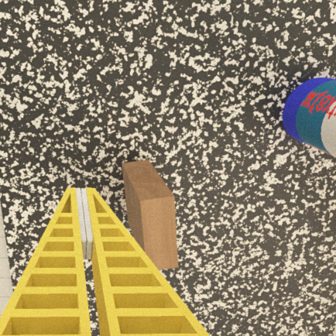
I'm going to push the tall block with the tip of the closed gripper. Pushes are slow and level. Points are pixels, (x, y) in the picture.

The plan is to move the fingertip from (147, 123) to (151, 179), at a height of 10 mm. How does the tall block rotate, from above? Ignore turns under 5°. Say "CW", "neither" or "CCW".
CW
